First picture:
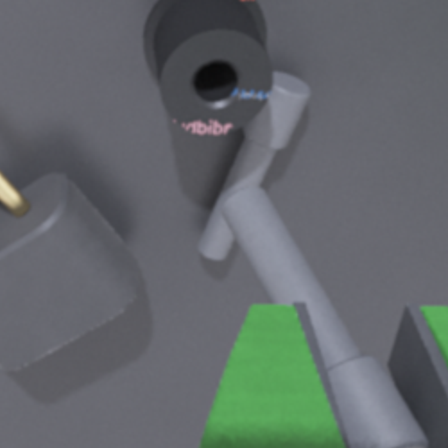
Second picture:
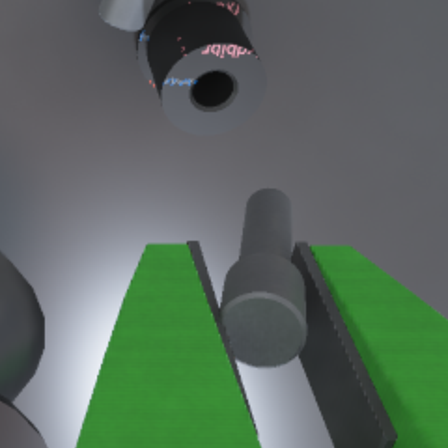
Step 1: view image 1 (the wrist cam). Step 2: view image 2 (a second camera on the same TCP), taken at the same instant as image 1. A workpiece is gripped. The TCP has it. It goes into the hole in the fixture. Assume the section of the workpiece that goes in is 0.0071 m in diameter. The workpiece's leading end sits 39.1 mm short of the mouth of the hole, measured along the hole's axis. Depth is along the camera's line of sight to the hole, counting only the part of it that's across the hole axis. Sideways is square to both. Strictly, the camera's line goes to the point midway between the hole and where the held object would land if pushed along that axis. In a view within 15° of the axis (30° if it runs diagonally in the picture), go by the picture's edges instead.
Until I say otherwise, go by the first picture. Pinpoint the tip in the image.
[242, 201]

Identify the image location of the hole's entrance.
[216, 84]

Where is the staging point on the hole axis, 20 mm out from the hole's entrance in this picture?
[230, 136]

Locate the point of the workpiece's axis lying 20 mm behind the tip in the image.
[302, 306]

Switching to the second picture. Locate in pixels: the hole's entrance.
[213, 91]

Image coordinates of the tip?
[268, 207]

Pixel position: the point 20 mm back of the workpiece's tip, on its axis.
[265, 254]

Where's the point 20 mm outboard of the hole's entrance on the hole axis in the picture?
[236, 145]

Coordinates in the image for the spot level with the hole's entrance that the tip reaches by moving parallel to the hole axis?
[217, 89]

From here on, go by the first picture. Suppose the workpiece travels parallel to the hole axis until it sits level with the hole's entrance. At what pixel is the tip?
[212, 85]

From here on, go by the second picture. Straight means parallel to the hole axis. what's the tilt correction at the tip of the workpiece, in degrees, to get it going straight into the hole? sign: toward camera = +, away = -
+23°

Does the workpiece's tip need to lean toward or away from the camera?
It needs to lean toward the camera.

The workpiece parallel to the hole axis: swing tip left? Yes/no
yes

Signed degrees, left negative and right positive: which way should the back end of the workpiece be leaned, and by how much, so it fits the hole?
+8°

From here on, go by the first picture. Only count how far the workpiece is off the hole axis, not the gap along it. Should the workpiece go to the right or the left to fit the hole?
It should go to the right.

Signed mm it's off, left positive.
0.8 mm

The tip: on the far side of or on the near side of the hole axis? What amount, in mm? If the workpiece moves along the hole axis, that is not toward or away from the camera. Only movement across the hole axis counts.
0.1 mm to the far side

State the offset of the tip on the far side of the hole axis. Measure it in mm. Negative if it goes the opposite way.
0.1
